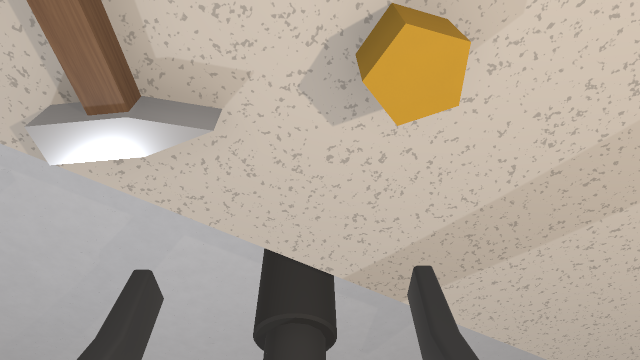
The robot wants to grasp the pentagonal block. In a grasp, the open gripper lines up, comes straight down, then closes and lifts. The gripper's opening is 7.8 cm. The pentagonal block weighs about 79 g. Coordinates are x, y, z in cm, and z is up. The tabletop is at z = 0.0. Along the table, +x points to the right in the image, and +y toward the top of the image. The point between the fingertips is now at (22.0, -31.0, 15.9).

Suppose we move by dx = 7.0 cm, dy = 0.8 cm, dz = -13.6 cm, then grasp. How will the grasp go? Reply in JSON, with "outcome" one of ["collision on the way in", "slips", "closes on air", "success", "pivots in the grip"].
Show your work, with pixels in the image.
Open fingertips: (351, 79) and (484, 78)
Their height above the table: 2.3 cm
Way in: clear.
The fingers overlap it by 1.9 cm from their tips.
Width at the pads: 5.0 cm
Once gripped, the pads press on it about 20° from head-on.
Weight: about 79 g
Center of mass: (410, 63), 0.8 cm horizontally from the middle of where it's gripped
The pads can hold that.
Answer: {"outcome": "success"}

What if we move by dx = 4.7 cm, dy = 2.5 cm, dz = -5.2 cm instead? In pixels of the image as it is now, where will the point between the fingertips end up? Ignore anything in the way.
(413, 126)

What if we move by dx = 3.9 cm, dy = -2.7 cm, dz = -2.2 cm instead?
(388, 277)
